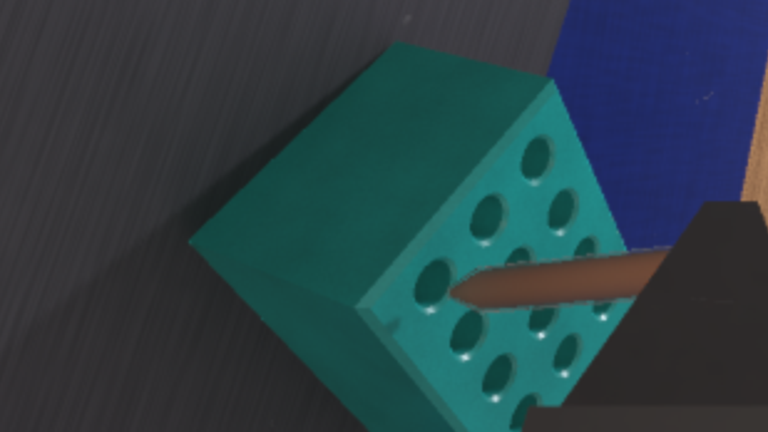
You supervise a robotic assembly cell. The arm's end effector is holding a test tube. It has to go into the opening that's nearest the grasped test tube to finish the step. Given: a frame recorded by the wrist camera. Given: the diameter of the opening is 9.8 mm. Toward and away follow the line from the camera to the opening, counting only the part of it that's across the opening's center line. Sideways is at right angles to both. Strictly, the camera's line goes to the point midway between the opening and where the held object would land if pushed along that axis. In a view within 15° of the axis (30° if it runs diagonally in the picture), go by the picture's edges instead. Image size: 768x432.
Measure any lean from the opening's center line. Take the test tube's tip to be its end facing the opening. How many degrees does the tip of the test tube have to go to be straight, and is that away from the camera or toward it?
8°, toward the camera

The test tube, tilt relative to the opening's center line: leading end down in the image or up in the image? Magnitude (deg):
down, 19°

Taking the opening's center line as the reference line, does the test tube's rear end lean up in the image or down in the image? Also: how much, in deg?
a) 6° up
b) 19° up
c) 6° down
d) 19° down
b
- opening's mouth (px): (436, 285)
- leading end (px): (450, 293)
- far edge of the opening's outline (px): (451, 290)
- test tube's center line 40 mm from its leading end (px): (621, 276)
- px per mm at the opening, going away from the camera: 3.3
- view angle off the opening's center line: 50°
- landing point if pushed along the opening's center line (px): (431, 286)
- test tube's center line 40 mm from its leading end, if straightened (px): (619, 356)
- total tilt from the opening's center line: 21°
